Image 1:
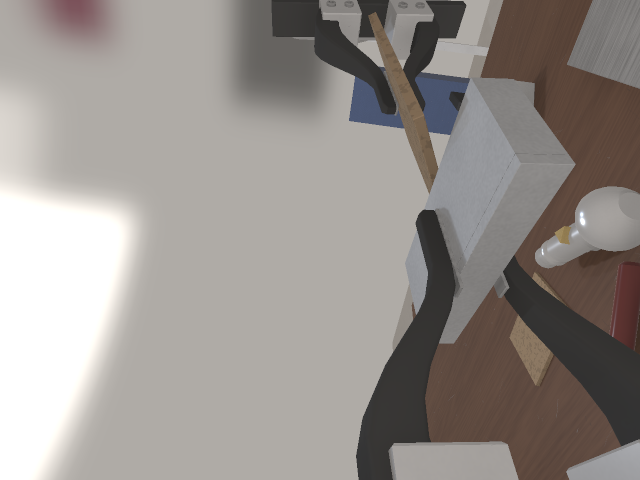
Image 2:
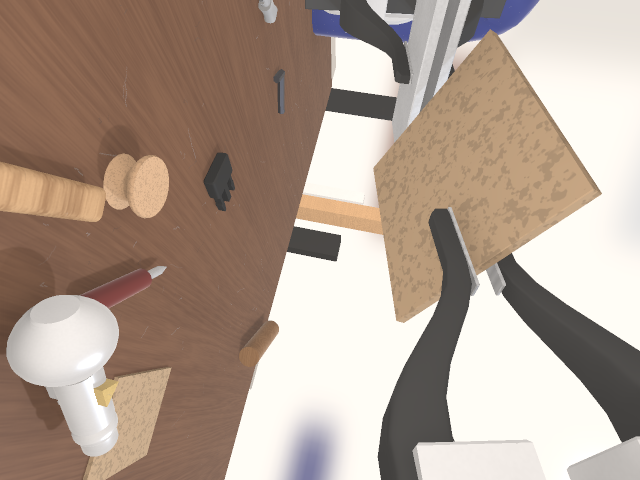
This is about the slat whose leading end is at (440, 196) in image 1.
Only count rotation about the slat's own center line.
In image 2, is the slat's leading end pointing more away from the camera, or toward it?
away
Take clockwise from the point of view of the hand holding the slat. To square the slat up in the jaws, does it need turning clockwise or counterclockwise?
counterclockwise
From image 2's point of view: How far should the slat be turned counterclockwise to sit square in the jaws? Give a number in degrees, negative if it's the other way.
27
